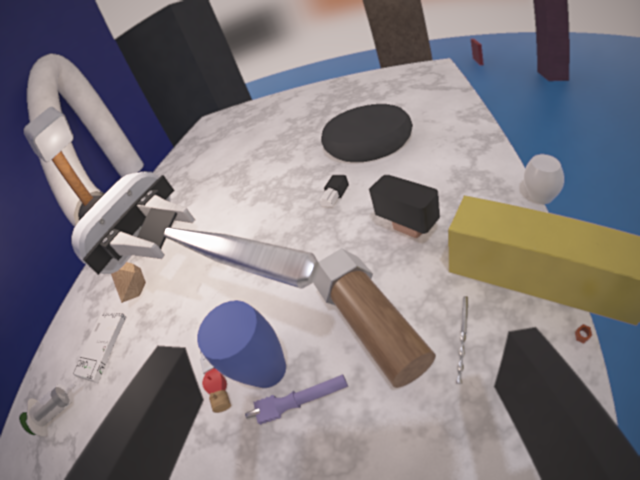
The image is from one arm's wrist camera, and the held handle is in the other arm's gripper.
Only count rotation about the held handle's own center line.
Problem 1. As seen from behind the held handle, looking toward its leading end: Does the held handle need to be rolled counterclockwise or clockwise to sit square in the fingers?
Counterclockwise
